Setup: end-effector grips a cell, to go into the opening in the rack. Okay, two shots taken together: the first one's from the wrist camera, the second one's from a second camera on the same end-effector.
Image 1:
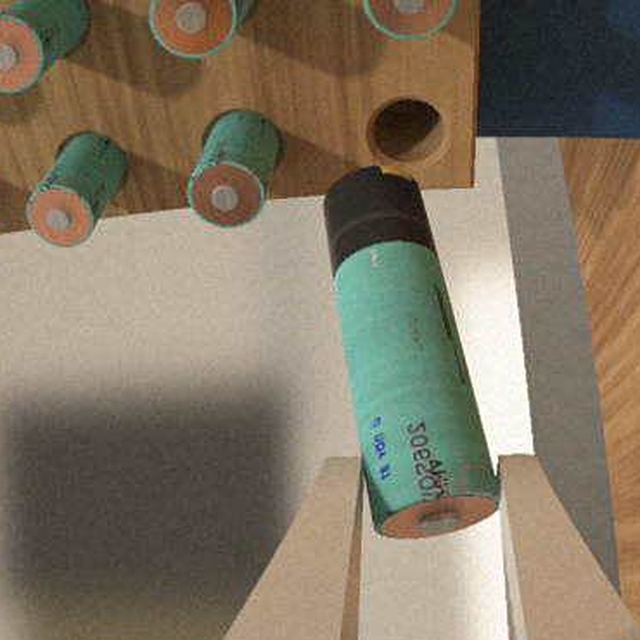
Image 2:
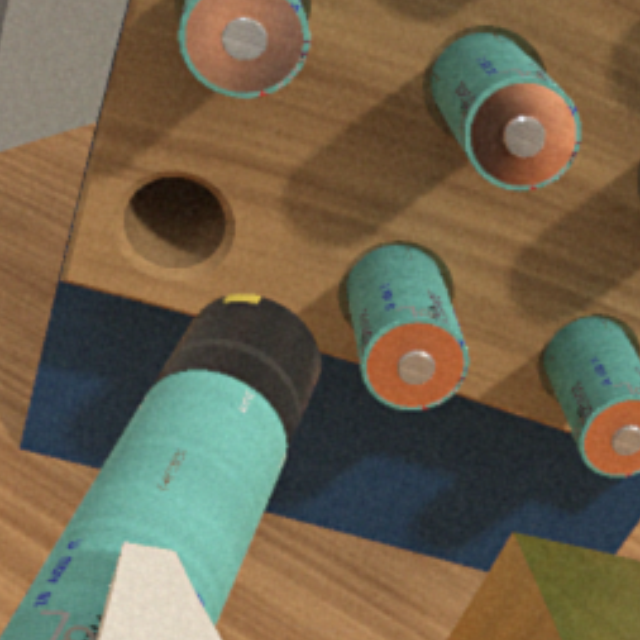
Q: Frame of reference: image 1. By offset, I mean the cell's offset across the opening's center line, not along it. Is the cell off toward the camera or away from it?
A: toward

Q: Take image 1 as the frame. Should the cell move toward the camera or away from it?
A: away

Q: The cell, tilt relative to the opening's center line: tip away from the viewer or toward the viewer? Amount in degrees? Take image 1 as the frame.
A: toward, 15°

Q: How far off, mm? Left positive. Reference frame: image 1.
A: 10.0 mm

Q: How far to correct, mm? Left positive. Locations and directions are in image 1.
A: -10.0 mm

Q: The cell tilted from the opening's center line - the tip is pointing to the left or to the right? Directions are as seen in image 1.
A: left

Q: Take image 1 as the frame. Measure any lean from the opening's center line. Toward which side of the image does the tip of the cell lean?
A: Left

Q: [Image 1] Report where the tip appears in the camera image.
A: (371, 201)

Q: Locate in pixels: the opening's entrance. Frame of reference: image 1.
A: (409, 134)

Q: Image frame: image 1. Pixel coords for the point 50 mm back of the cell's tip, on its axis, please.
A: (415, 409)

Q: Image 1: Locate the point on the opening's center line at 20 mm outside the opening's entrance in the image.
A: (412, 165)

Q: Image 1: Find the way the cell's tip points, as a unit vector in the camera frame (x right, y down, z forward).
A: [-0.20, -0.87, 0.45]

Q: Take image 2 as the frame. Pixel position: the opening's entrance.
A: (174, 227)

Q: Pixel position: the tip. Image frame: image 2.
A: (254, 352)

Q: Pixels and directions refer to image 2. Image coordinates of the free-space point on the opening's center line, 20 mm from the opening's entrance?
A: (168, 269)

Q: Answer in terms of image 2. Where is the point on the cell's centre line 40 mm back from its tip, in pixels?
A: (166, 524)

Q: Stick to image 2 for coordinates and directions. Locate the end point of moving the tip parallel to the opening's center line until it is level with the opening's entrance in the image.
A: (250, 202)

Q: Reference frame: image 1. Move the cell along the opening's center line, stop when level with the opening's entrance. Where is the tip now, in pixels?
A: (372, 94)
